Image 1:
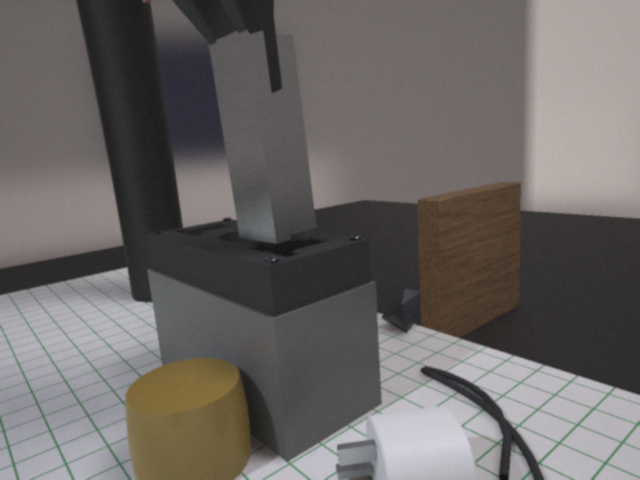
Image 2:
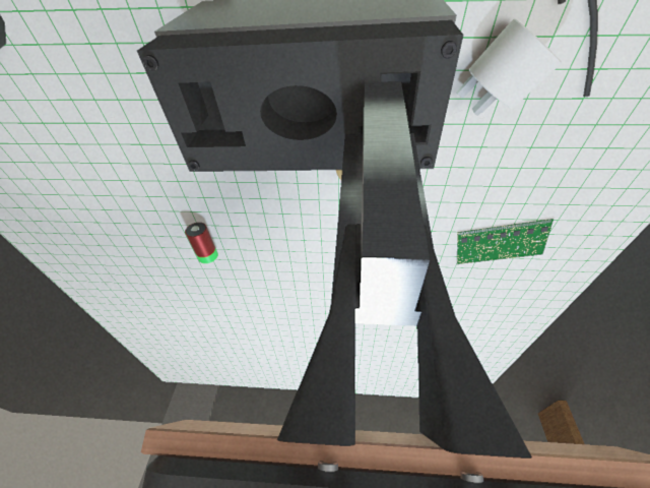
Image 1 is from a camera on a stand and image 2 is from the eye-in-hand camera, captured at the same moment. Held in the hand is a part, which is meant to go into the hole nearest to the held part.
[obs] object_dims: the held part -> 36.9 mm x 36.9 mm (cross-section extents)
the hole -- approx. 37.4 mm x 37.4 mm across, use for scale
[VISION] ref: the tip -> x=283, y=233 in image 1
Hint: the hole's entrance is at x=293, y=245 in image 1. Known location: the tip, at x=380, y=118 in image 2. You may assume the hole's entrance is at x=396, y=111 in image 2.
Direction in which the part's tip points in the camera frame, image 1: [0.12, 0.97, 0.22]
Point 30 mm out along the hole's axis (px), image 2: x=401, y=140
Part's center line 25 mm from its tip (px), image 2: x=381, y=145
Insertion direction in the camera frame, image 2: [0.07, -0.73, 0.68]
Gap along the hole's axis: 6 mm
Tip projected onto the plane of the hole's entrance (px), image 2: x=379, y=113
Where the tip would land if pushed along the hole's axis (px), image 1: x=284, y=243
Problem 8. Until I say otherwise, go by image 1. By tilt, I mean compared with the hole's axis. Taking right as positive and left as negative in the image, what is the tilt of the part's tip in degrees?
3°
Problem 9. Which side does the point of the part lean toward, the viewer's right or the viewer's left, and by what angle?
The viewer's right, 3°
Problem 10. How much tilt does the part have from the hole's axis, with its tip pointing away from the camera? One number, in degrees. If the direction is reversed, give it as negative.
1
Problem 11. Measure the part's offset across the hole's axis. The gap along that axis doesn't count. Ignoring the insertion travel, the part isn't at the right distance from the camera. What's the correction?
Bring it closer to the camera.
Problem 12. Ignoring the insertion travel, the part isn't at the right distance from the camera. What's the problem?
It's too far from the camera.
